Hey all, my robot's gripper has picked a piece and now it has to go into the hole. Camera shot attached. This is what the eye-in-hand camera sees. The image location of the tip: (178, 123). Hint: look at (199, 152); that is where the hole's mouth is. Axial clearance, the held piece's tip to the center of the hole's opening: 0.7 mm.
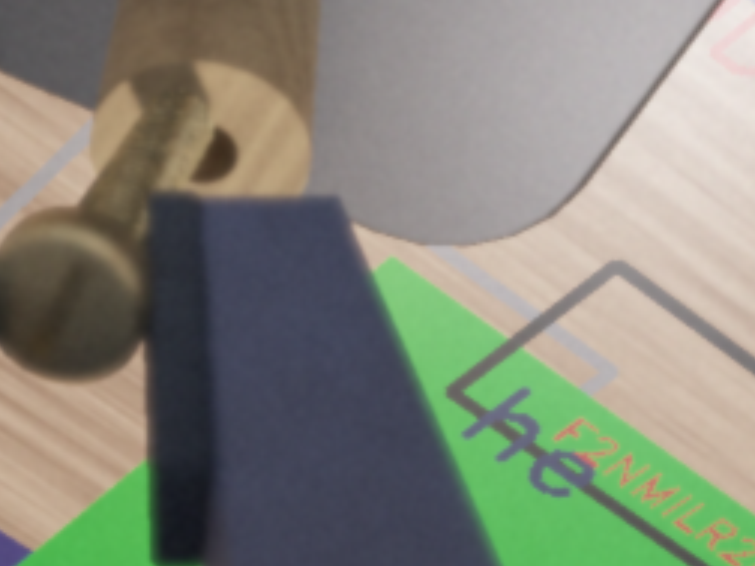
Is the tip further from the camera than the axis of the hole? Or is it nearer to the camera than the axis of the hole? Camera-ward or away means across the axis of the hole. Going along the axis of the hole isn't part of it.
nearer
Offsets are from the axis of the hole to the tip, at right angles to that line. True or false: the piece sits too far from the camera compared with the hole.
False
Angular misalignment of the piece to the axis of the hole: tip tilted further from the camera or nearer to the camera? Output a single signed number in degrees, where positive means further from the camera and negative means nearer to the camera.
14.8
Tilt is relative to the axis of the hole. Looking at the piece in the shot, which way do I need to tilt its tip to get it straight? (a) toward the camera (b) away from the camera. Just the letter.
a
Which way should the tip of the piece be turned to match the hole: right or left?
Left
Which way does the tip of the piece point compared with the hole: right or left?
Right
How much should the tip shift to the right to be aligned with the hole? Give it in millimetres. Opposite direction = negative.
1
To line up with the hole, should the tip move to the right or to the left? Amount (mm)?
right, 1 mm
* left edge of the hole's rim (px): (160, 147)
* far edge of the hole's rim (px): (194, 183)
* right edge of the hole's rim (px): (238, 158)
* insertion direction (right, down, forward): [0.14, -0.53, 0.84]
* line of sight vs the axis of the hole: 37.4 degrees
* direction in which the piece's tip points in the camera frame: [0.27, -0.27, 0.92]
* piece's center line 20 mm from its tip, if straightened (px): (139, 377)
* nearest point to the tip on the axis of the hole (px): (198, 160)
